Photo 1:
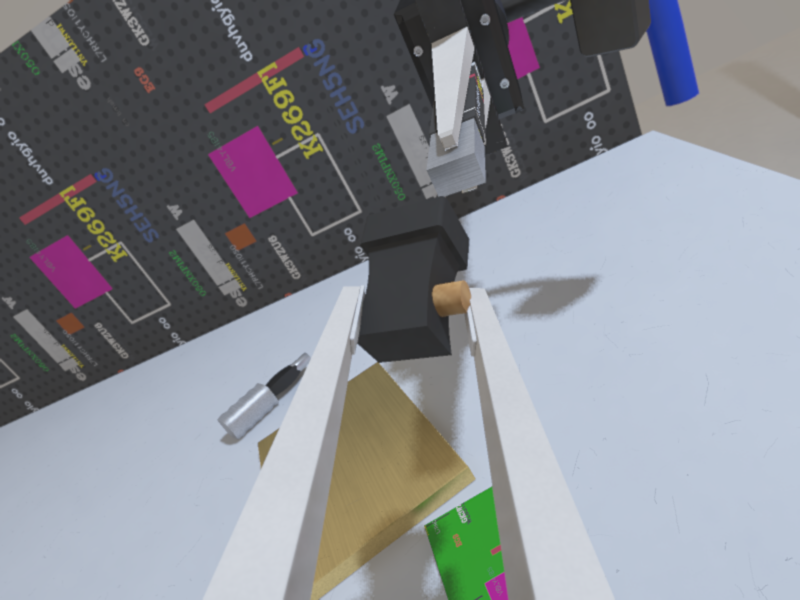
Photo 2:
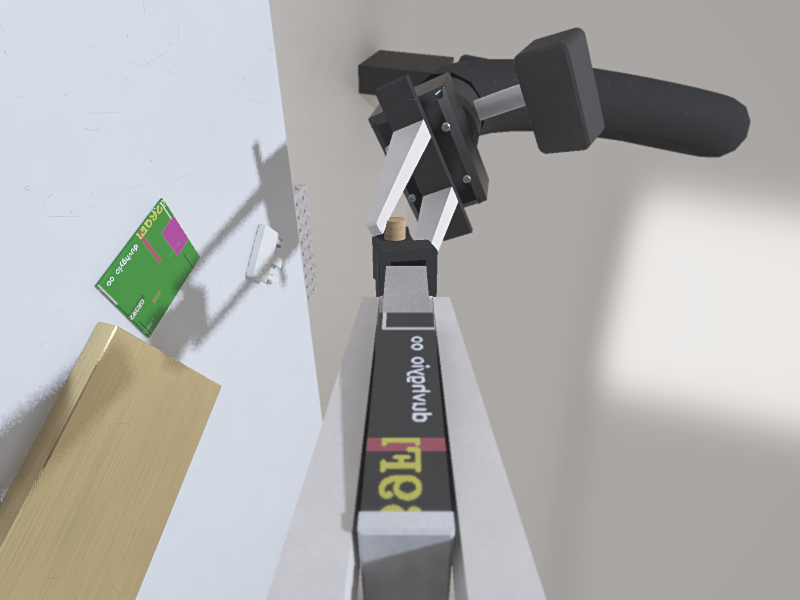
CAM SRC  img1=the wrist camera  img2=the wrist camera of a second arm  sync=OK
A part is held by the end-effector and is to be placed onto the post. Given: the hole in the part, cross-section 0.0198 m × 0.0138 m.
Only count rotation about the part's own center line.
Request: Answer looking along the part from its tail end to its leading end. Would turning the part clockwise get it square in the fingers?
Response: yes

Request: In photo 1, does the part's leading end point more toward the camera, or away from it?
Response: away

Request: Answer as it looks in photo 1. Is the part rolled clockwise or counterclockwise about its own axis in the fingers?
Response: counterclockwise

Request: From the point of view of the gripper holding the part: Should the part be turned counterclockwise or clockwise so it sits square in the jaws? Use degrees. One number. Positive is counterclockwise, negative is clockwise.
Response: -27
